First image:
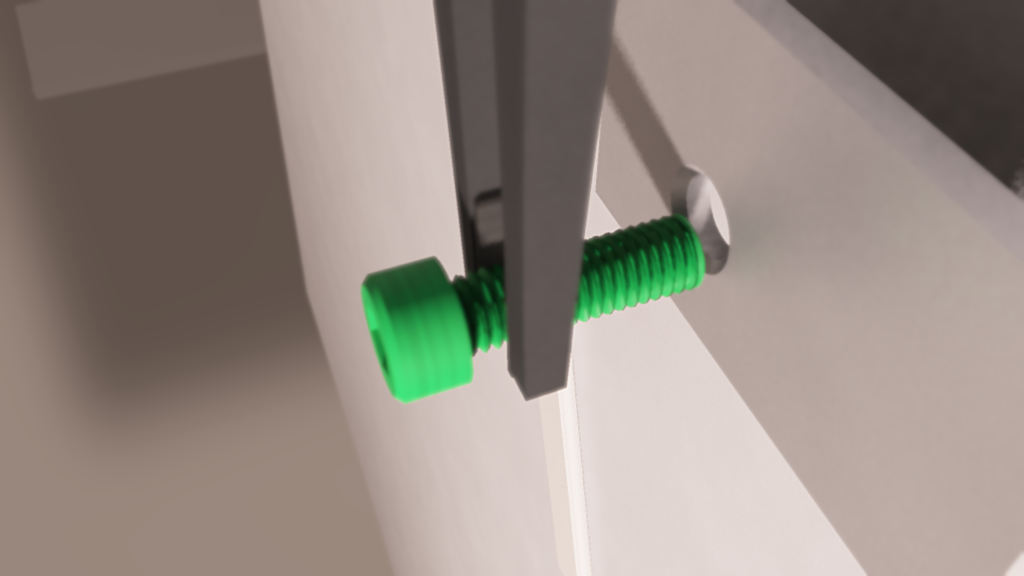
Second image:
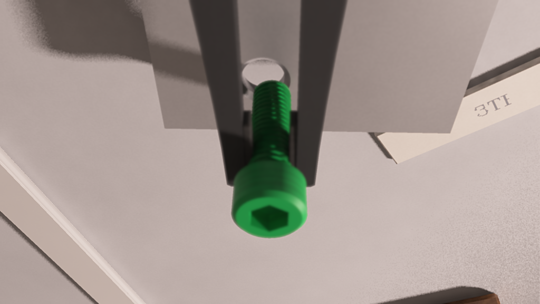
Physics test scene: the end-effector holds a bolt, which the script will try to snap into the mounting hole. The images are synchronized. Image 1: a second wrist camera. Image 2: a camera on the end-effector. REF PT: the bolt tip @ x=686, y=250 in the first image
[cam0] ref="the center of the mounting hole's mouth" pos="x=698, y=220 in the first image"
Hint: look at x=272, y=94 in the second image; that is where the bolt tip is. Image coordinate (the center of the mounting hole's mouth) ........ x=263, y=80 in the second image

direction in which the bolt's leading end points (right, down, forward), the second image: [0.02, -0.71, 0.70]
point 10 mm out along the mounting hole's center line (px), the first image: x=627, y=240
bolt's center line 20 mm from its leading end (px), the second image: x=270, y=148
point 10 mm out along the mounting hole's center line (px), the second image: x=261, y=105
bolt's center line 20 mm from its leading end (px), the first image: x=539, y=293
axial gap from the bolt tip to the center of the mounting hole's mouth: 2.8 mm
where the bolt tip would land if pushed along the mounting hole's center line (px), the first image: x=705, y=244
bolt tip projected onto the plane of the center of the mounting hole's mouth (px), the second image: x=272, y=87

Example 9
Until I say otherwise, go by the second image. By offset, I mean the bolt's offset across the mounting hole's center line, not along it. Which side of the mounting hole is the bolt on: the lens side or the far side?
the far side

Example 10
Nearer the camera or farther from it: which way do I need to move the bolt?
Nearer the camera.

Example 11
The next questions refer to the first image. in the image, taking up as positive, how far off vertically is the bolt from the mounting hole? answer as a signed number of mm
-3.2 mm

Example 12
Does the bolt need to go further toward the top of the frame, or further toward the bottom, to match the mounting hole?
Further toward the top
